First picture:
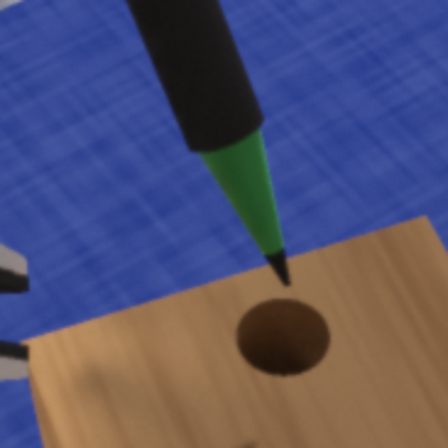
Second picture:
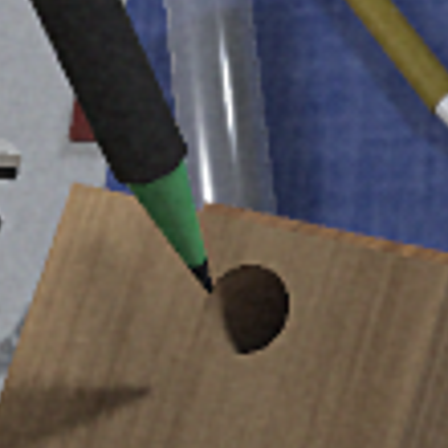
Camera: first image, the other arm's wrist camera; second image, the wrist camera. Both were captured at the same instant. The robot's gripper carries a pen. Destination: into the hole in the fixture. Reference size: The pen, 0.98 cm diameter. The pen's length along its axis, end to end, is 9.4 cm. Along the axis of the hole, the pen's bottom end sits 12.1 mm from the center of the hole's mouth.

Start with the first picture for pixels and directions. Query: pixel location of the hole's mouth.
[283, 336]
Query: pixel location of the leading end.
[287, 284]
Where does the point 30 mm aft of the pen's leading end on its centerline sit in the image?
[200, 69]
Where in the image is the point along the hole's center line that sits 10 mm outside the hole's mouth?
[285, 292]
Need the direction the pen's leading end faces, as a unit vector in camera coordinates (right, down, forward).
[0.36, 0.77, 0.53]
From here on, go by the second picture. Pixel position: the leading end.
[210, 290]
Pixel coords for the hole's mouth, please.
[246, 308]
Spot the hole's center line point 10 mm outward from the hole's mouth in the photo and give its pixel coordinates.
[216, 291]
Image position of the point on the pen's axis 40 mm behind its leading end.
[94, 40]
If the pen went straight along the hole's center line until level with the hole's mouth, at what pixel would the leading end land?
[245, 311]
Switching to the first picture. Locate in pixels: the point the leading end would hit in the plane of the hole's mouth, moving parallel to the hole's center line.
[284, 338]
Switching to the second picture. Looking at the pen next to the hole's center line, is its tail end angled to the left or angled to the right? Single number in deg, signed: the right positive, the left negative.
-1
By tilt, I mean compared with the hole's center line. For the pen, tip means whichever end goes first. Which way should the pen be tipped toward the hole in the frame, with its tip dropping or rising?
rising
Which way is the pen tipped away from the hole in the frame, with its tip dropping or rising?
dropping
